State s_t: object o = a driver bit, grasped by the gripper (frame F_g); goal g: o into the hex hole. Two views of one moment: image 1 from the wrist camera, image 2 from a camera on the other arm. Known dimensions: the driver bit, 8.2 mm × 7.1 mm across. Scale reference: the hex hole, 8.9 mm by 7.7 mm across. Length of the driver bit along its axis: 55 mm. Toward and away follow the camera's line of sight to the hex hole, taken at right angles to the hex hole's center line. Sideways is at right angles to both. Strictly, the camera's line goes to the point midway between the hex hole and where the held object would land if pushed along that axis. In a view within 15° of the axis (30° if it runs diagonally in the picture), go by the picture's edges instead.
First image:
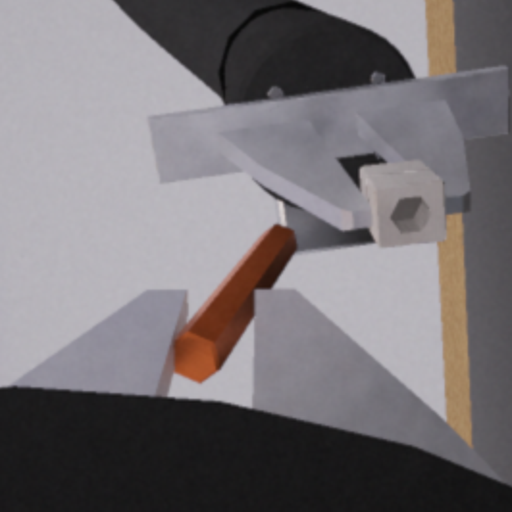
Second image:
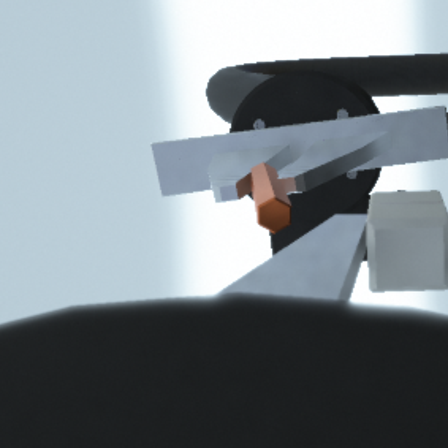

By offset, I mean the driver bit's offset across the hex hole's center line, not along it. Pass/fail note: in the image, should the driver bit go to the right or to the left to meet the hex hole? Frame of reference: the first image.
To the right

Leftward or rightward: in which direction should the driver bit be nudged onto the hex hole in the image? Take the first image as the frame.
Rightward

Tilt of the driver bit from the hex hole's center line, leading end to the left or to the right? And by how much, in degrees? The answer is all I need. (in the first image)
13.3 deg right

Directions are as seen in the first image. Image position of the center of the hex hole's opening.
[411, 215]

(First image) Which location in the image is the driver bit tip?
[280, 240]

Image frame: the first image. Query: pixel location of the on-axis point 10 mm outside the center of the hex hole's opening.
[421, 228]

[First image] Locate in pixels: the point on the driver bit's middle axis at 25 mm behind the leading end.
[249, 282]

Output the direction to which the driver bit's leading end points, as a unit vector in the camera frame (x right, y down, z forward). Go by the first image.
[0.25, -0.32, 0.91]

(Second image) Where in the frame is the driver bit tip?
[274, 215]

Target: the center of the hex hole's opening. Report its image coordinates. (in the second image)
[406, 221]

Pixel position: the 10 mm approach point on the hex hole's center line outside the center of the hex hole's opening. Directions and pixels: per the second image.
[405, 210]

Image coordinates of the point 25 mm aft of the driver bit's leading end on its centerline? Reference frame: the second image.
[268, 193]

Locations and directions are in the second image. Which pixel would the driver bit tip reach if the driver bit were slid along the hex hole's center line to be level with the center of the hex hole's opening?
[271, 219]

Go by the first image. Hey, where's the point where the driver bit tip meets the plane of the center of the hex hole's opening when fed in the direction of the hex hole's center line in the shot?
[279, 236]
